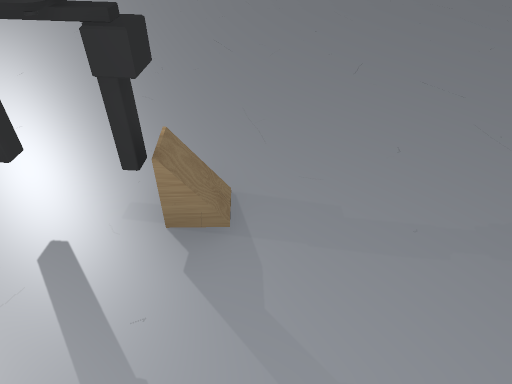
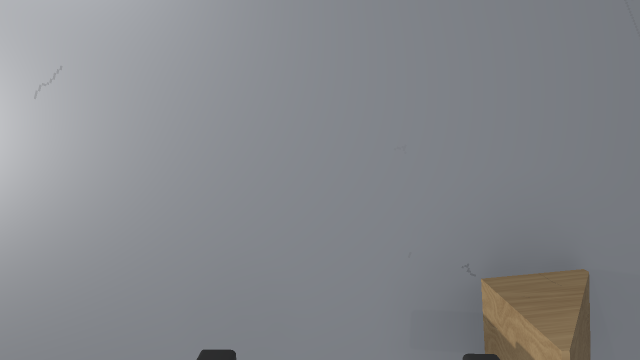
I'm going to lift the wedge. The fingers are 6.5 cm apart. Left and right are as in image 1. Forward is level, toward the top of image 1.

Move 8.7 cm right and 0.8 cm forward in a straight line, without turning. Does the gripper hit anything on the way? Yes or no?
Yes
